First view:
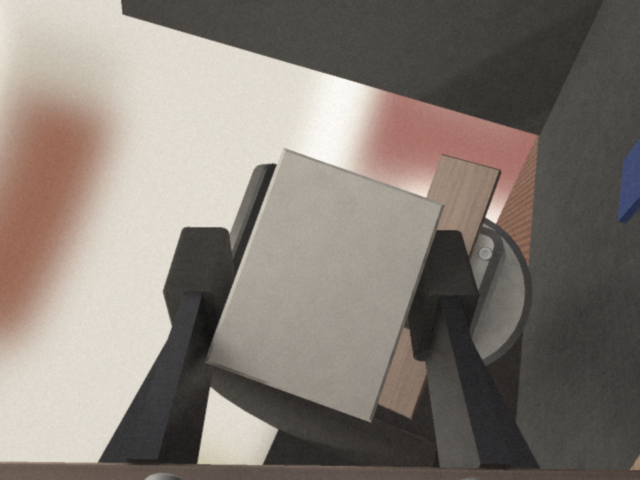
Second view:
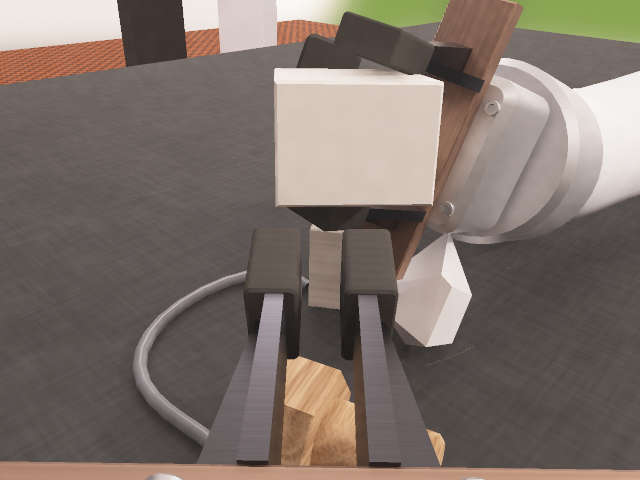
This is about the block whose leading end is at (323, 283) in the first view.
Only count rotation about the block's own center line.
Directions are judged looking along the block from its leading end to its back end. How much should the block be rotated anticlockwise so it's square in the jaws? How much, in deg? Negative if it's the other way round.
-19
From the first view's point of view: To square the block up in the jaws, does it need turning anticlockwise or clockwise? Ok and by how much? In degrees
19° anticlockwise
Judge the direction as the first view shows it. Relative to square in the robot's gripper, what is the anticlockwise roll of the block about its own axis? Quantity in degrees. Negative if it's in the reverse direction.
-19
